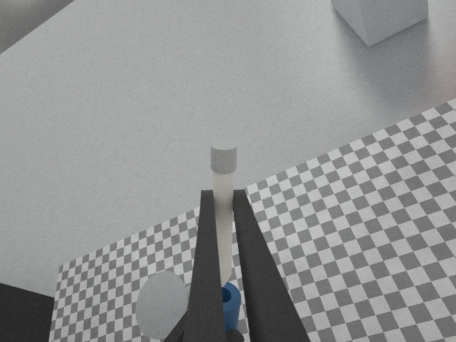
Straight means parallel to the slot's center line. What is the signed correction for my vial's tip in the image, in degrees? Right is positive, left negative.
-5°

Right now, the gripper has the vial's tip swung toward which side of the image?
Right

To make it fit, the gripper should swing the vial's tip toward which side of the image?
Left

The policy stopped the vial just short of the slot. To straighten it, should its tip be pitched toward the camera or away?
Its tip should be pitched toward the camera.
